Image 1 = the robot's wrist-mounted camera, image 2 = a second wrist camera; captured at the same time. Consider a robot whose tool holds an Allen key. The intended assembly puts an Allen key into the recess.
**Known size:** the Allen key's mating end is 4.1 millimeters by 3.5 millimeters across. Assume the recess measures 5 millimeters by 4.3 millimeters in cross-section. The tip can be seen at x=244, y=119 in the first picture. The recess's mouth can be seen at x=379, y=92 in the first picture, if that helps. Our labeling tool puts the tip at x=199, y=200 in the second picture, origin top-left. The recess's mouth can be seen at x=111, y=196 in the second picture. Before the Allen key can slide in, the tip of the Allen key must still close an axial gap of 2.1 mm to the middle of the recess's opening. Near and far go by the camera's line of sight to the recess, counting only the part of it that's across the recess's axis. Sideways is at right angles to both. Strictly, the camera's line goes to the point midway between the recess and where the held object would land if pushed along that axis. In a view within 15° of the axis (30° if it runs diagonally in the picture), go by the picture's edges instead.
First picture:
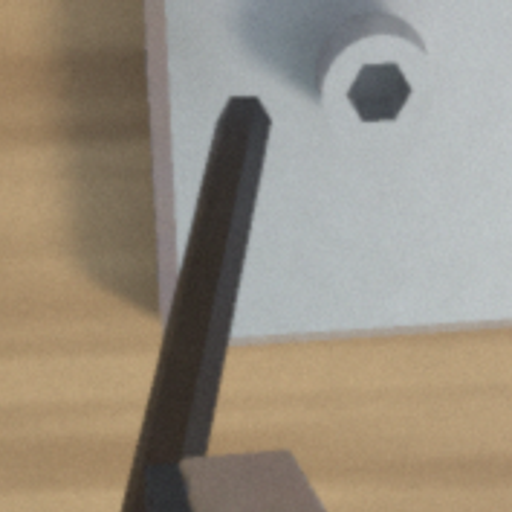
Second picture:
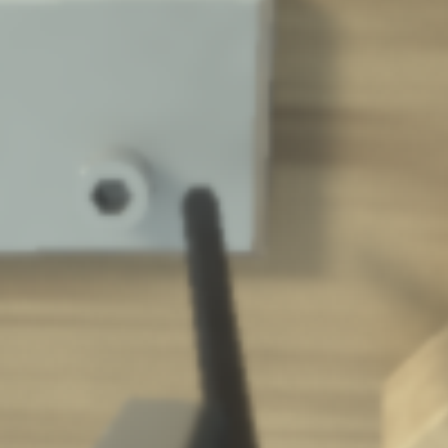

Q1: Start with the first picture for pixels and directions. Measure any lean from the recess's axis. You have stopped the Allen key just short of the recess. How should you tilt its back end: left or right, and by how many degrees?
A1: Right, 9°

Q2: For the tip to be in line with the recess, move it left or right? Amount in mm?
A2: 9.9 mm right

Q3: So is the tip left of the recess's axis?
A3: Yes

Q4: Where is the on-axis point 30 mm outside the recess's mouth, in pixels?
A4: x=436, y=262

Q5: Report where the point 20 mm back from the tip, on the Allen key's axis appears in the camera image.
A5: x=219, y=234

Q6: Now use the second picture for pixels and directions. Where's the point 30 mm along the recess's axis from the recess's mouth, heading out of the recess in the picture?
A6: x=60, y=314

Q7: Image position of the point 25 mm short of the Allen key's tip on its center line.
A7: x=211, y=294

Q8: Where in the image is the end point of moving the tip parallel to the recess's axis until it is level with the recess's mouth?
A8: x=202, y=193

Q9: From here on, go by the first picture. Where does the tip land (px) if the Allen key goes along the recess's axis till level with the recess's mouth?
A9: x=242, y=108
